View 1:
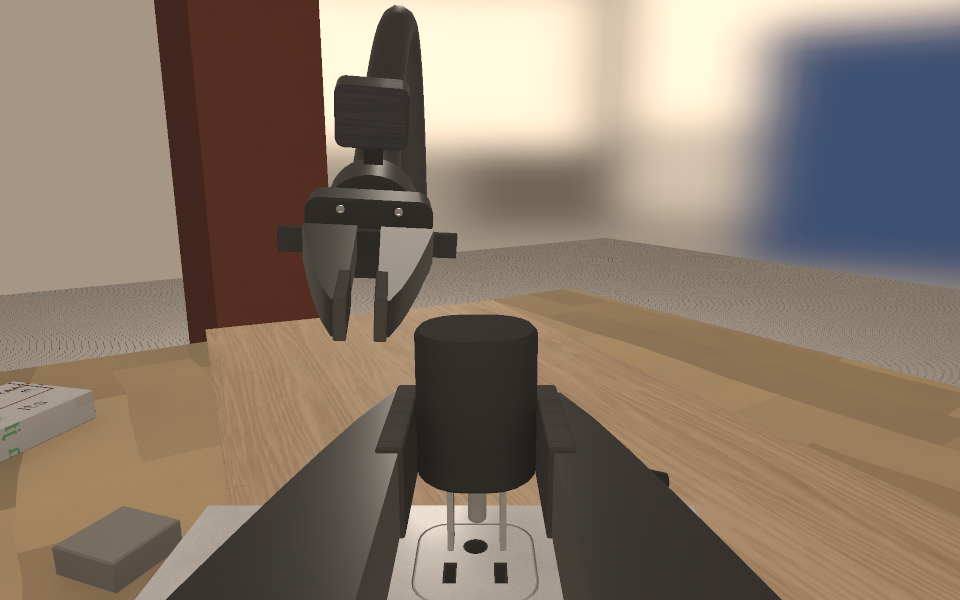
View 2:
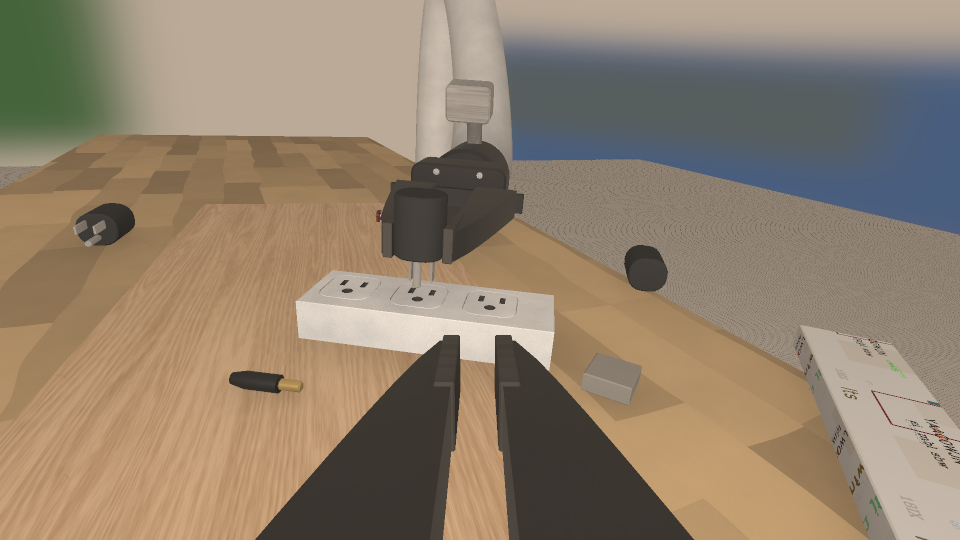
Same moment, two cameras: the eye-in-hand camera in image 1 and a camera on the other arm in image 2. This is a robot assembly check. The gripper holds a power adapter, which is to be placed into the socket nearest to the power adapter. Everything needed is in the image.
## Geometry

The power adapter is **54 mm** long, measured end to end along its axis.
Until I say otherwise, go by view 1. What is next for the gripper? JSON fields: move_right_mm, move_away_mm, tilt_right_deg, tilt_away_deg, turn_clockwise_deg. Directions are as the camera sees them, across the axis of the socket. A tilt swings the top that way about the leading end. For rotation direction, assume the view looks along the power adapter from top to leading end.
{"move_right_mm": -0.4, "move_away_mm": -0.2, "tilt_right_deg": 0, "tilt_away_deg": 0, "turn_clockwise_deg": 0}
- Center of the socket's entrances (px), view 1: (475, 560)
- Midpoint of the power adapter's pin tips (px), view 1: (477, 532)
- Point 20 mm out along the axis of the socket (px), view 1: (475, 489)
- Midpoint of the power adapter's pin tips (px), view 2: (419, 282)
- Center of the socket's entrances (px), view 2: (419, 295)
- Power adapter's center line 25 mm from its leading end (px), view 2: (420, 242)
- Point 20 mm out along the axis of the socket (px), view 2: (420, 263)
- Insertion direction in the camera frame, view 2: [-0.06, 0.93, 0.37]
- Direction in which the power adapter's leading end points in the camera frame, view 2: [-0.07, 0.93, 0.37]
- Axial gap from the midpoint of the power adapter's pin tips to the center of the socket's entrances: 7.9 mm
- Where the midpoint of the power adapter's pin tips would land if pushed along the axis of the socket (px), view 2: (419, 295)
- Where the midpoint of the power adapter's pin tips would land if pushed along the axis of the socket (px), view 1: (477, 559)
